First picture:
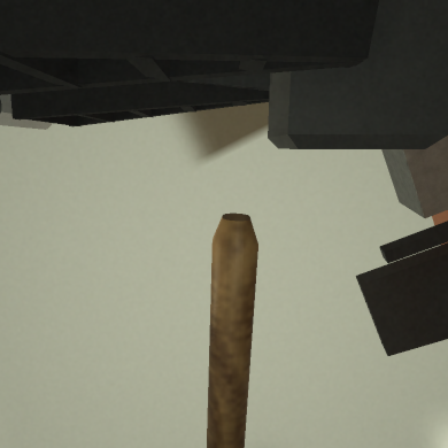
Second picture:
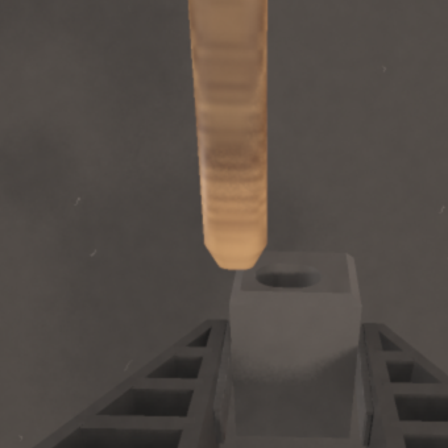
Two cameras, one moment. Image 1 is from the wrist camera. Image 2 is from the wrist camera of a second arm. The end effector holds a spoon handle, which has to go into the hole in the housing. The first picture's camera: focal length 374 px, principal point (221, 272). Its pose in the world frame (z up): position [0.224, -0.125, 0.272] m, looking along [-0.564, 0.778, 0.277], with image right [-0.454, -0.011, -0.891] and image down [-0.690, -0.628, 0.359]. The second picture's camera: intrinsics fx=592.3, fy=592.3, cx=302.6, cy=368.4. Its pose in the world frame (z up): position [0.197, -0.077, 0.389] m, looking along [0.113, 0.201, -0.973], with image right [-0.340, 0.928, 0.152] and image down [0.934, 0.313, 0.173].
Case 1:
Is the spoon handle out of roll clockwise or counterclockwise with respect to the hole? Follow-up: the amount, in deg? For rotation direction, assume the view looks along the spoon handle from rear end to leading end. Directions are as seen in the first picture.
0 deg
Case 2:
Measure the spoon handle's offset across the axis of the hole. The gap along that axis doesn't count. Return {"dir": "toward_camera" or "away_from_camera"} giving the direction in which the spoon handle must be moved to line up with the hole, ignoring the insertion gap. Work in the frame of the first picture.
{"dir": "away_from_camera"}
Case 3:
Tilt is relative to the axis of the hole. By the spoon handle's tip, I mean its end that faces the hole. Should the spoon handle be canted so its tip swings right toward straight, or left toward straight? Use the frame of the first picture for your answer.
Left
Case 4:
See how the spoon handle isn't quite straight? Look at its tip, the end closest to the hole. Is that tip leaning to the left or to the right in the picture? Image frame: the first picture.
Right
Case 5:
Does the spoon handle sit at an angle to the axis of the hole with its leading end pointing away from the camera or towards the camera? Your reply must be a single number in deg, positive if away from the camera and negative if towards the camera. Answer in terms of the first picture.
0
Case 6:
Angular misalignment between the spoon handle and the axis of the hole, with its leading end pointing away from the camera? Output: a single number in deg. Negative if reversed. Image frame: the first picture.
0
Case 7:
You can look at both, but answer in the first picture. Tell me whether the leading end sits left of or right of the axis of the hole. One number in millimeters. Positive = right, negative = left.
-15
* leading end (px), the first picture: (236, 216)
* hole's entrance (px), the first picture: (329, 149)
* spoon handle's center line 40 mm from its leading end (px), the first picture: (226, 419)
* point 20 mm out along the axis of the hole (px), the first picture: (320, 259)
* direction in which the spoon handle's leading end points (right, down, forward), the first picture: [0.04, -0.94, -0.33]
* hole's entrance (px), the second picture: (288, 275)
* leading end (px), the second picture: (236, 263)
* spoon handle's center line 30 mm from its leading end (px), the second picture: (230, 76)
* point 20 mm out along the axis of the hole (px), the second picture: (289, 179)
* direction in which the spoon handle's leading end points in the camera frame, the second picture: [-0.04, 0.79, 0.61]
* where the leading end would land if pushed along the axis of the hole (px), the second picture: (238, 314)
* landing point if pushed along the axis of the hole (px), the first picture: (237, 149)
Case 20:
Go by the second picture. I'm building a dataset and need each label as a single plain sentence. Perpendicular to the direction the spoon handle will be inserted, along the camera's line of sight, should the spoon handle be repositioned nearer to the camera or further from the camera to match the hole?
It should be repositioned further from the camera.
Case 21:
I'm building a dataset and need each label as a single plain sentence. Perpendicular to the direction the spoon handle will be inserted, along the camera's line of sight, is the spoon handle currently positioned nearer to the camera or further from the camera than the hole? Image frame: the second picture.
It is positioned nearer to the camera.
